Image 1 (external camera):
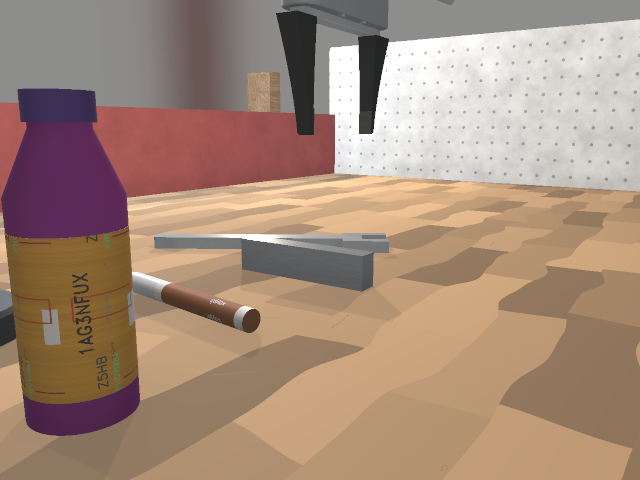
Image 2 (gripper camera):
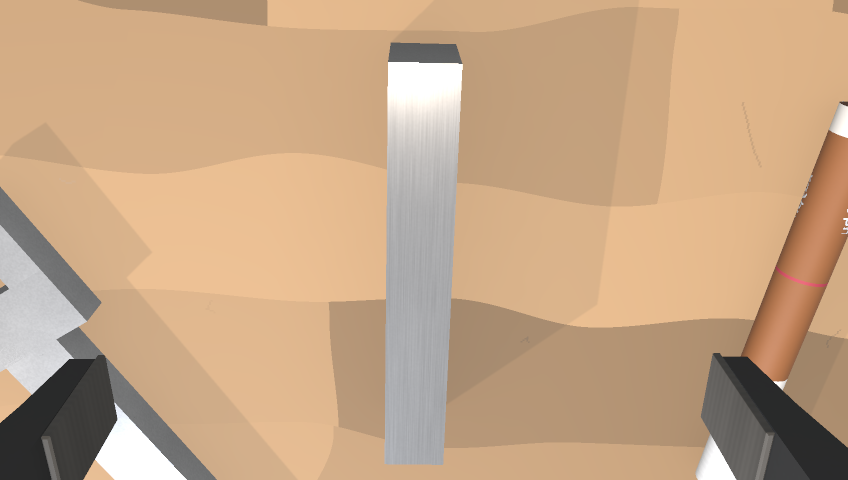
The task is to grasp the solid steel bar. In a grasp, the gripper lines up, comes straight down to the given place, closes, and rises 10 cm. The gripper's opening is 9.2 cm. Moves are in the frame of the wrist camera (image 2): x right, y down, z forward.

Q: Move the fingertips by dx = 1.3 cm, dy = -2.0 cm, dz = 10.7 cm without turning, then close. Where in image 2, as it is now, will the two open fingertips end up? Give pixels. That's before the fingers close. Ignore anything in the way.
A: (304, 248) and (613, 247)

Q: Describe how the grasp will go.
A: It's held firmly, and lifts cleanly.
